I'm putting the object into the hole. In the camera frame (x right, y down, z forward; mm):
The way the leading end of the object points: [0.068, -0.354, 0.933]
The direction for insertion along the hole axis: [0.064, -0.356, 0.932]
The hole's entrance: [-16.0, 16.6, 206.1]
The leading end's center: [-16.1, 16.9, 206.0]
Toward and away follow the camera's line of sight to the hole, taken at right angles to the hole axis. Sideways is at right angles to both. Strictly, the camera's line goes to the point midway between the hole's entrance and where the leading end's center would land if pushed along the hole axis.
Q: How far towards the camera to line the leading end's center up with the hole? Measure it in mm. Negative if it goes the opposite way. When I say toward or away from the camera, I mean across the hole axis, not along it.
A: +0.2

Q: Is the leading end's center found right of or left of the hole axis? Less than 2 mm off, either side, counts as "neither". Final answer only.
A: neither

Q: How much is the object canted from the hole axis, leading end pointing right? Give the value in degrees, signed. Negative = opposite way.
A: 0

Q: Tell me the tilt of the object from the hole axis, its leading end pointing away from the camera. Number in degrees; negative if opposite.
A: 0
